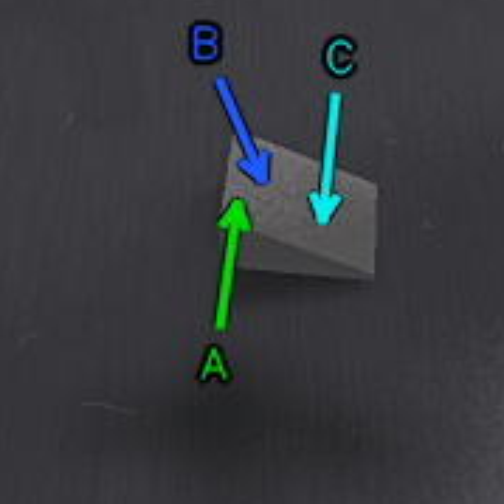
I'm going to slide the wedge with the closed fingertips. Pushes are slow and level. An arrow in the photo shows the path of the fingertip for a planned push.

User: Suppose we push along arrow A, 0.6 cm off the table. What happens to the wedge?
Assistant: It slides, and turns clockwise by about 65° (seen from above).
